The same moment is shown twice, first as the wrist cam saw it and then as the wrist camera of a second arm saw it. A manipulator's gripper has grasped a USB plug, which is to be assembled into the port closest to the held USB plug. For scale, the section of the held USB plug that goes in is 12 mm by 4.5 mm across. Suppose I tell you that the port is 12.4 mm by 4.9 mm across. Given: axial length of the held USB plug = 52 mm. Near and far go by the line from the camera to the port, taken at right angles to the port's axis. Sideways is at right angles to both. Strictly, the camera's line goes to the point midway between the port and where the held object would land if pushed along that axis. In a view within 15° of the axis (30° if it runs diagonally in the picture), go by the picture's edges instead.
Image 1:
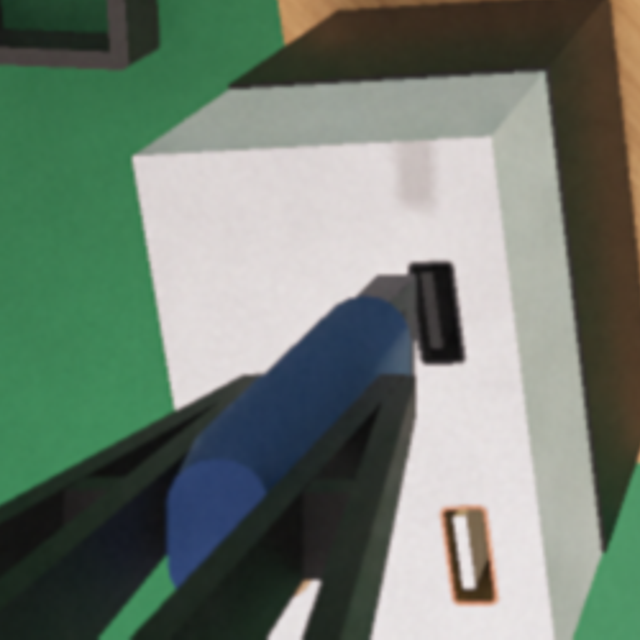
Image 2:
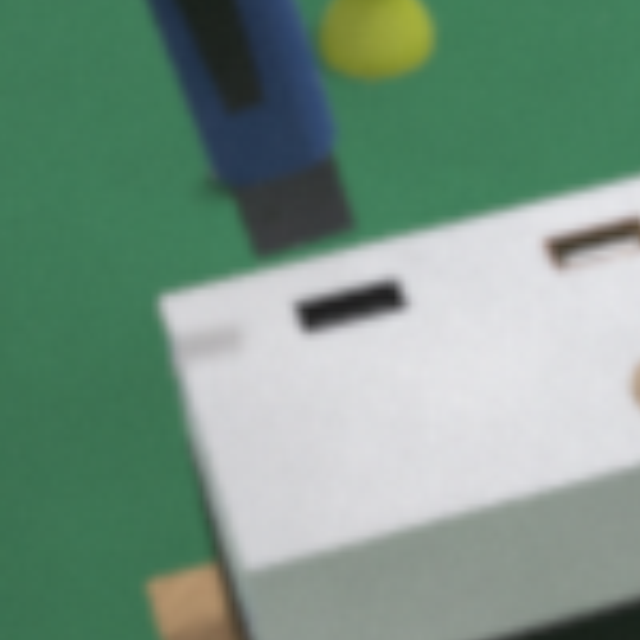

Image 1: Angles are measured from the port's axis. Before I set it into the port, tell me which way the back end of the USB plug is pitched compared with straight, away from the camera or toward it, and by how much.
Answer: Toward the camera by 10.1°
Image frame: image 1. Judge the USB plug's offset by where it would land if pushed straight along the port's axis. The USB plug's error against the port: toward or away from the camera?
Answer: Toward
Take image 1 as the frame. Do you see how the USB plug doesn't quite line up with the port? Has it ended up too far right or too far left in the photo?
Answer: It's ended up too far left.
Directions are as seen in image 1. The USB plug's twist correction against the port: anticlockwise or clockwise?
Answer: The twist correction is anticlockwise.
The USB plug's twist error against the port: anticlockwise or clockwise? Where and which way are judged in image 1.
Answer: The twist error is clockwise.
